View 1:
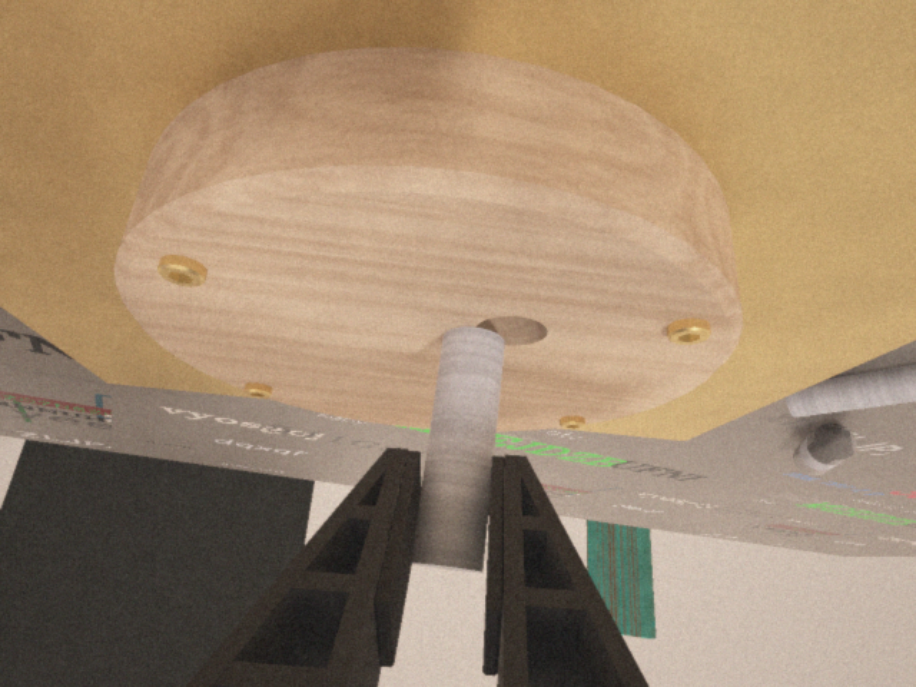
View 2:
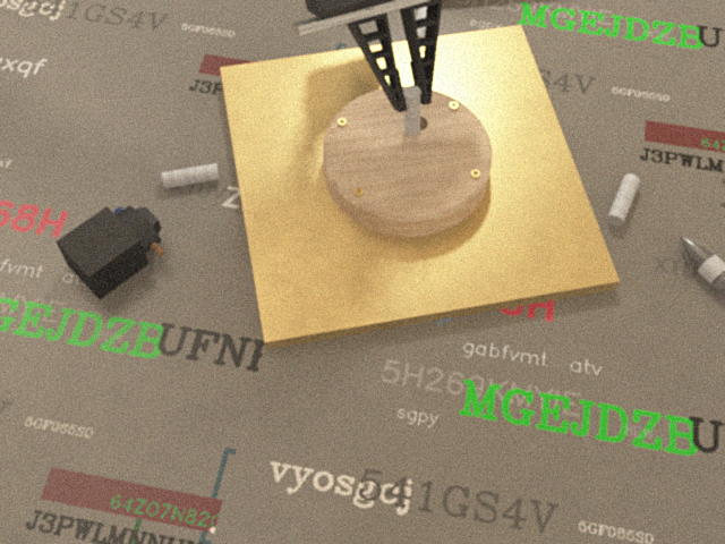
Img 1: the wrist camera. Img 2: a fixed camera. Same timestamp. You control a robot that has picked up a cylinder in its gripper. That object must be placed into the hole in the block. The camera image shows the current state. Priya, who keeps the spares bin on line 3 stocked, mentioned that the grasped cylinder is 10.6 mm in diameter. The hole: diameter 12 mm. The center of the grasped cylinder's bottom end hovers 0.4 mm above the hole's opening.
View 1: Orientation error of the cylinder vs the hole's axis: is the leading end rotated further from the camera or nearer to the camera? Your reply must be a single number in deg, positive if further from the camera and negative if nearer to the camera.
1

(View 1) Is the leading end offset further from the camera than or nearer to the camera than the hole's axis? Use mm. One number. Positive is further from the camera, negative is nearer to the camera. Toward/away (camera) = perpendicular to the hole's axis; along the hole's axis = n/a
3.5

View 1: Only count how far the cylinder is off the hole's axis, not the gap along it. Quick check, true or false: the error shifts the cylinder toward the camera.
False

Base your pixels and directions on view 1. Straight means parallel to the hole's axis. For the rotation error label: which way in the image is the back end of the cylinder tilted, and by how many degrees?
Left, 3°

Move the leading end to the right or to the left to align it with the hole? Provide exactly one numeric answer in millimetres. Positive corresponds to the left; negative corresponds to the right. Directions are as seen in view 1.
-6.2

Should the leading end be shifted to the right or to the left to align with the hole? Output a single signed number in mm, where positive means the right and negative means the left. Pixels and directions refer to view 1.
6.2

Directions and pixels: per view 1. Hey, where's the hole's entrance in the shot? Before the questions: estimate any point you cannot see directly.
(511, 331)

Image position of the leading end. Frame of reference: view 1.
(473, 340)

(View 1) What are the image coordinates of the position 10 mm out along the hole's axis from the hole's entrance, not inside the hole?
(509, 389)

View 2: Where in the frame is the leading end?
(412, 129)

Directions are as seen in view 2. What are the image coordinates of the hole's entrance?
(418, 123)

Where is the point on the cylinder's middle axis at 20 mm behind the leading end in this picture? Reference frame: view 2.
(412, 109)

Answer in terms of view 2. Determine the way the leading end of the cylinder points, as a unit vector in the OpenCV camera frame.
[0.05, 0.51, 0.86]

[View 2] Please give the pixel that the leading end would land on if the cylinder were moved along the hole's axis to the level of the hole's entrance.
(412, 129)

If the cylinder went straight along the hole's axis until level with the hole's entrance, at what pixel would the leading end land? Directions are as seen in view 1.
(474, 338)
